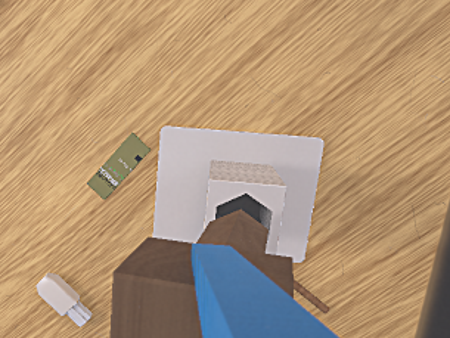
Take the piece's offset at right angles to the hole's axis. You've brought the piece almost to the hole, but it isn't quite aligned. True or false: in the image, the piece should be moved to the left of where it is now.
False
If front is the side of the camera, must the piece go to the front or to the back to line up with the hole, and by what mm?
To the front, 1.9 mm.
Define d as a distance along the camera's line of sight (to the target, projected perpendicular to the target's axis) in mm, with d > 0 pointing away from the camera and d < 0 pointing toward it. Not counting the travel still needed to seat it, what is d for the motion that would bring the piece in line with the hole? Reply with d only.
-1.9
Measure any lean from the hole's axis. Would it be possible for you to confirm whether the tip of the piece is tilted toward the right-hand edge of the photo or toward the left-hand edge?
It is tilted toward the right-hand edge.
